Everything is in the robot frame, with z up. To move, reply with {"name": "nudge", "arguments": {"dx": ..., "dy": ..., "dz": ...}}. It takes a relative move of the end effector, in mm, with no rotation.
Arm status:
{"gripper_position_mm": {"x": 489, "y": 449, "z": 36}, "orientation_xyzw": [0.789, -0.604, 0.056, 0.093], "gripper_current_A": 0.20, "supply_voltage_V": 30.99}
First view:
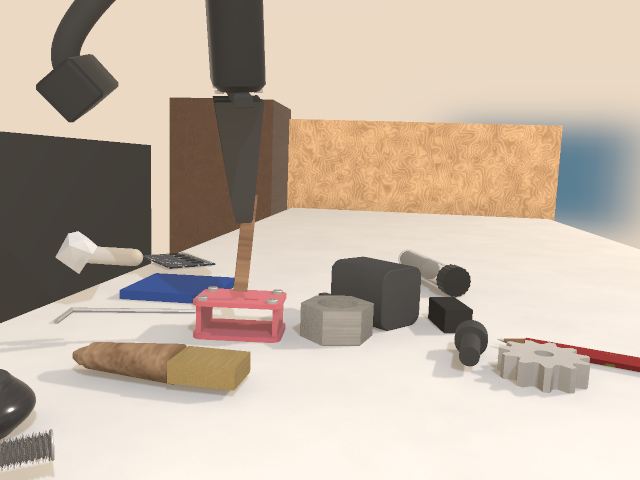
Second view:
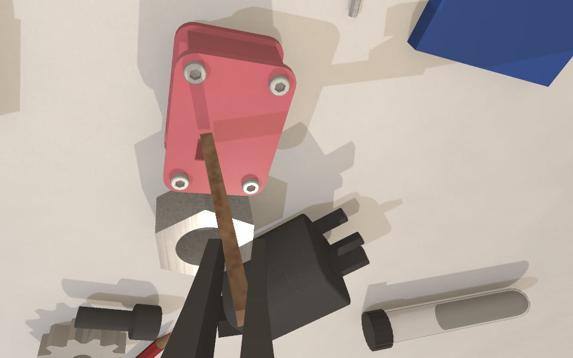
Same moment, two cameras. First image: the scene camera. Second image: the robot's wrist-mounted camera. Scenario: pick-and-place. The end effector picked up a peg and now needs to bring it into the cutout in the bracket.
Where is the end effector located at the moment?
{"x": 489, "y": 449, "z": 36}
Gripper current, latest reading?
0.20 A
